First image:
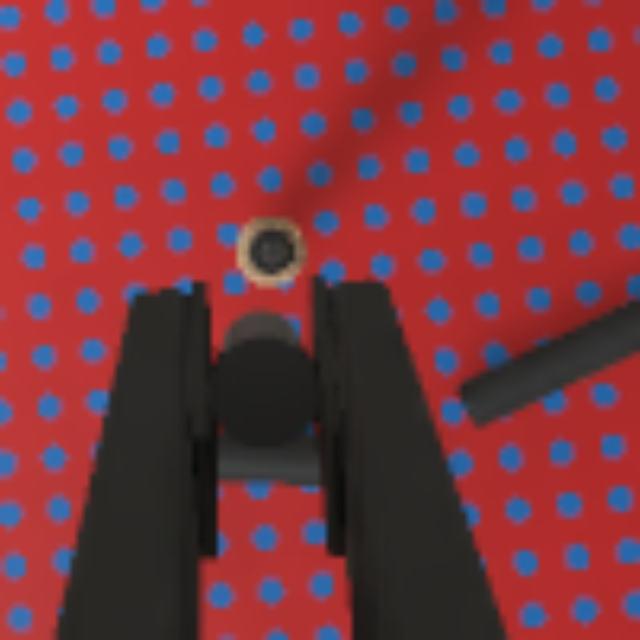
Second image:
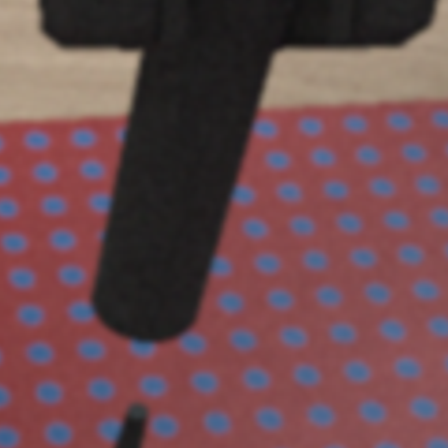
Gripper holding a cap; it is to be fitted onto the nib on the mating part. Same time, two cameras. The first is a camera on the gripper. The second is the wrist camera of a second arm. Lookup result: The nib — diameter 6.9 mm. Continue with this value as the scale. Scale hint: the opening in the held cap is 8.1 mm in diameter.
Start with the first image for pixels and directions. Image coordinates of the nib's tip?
[273, 253]

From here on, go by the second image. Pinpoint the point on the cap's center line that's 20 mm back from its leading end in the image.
[186, 136]

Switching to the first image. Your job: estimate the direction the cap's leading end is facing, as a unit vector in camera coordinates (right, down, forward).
[0.05, 0.13, 0.99]

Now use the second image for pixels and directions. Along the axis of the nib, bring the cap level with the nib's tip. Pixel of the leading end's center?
[142, 311]

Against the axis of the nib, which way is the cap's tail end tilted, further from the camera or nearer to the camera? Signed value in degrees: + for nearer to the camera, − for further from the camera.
0

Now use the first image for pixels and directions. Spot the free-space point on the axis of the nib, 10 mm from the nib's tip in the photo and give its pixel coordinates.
[274, 253]

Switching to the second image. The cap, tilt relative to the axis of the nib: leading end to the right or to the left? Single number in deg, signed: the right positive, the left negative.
0

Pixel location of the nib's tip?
[138, 410]

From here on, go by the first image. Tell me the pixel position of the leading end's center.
[262, 351]

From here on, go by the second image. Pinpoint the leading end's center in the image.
[144, 305]

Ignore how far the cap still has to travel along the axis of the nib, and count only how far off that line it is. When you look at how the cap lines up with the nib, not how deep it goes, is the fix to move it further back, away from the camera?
No

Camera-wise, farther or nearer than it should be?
Farther

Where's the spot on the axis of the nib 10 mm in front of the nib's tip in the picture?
[158, 334]

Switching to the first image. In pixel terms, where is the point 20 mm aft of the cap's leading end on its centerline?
[262, 365]

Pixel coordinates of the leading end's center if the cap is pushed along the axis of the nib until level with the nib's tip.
[262, 351]
